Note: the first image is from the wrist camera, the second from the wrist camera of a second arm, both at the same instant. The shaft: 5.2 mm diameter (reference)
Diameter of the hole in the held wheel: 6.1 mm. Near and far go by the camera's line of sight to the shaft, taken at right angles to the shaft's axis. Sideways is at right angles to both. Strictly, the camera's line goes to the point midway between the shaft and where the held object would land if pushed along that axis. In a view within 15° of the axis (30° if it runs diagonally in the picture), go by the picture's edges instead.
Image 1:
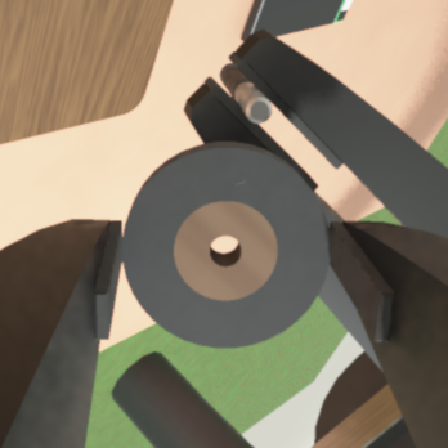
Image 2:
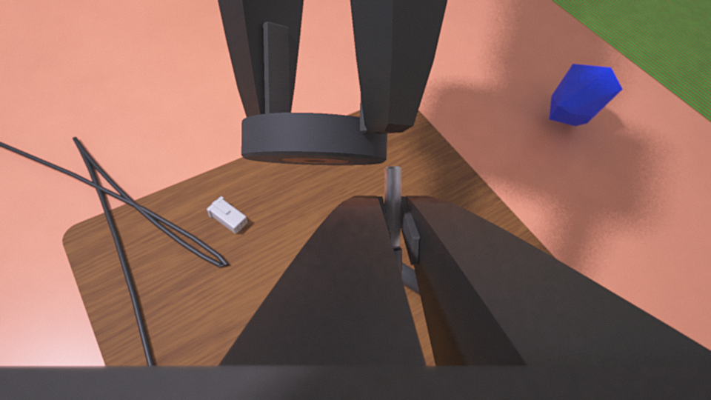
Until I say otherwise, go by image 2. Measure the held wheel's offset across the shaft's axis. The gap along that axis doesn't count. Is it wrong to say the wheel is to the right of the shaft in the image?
Yes

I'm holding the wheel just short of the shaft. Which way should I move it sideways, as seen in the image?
Right.

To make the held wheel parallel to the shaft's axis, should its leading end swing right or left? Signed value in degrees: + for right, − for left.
+1

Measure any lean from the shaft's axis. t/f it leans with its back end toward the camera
false

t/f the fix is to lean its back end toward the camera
true

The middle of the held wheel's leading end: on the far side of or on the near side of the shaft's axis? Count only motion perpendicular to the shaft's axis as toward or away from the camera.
Near side

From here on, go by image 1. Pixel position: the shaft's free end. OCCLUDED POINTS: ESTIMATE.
(259, 110)

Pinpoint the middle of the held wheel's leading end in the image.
(223, 238)

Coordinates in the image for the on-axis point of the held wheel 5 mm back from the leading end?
(224, 245)

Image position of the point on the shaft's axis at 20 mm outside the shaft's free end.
(274, 129)

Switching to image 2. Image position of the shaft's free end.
(393, 166)

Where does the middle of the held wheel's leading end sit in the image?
(315, 161)

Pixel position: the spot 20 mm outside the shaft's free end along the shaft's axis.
(393, 100)

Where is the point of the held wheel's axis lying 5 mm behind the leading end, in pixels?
(315, 142)

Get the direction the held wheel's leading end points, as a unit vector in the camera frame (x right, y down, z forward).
[-0.02, 1.00, 0.03]

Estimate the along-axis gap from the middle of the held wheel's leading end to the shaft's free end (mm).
1.7

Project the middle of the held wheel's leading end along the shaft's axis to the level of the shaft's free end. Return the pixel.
(315, 167)

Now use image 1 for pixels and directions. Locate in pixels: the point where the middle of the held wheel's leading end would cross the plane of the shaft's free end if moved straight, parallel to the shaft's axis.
(223, 235)

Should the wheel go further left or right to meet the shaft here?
right

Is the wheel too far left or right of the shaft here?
left
